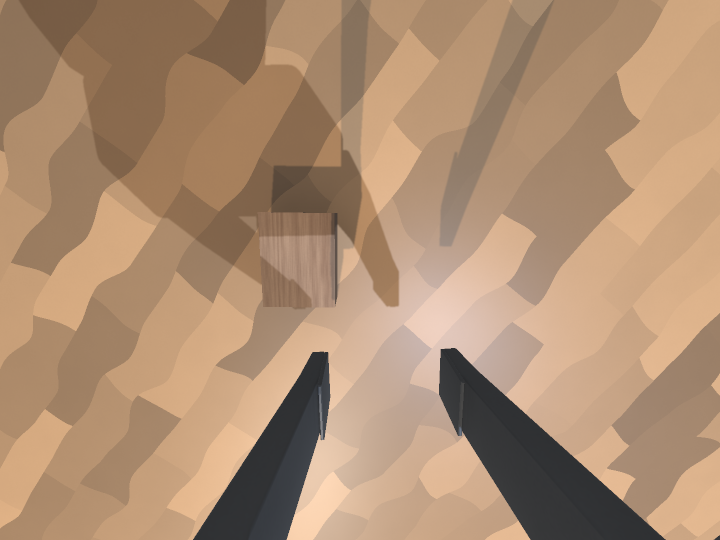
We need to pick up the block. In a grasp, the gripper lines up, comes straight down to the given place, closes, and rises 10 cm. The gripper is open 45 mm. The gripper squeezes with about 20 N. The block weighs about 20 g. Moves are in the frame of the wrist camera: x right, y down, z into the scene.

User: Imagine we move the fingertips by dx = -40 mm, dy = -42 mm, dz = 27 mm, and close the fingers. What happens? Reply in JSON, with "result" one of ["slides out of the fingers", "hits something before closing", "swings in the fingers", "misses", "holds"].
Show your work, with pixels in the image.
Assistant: Open fingertips: (256, 270) and (345, 268)
Their height above the table: 14 mm
Way in: clear.
The fingers overlap it by 6 mm from their tips.
Width at the pads: 35 mm
Once gripped, the pads press on it head-on.
Weight: about 20 g
Center of mass: (301, 258), 5 mm horizontally from the middle of where it's gripped
The pads can hold that.
Answer: {"result": "holds"}
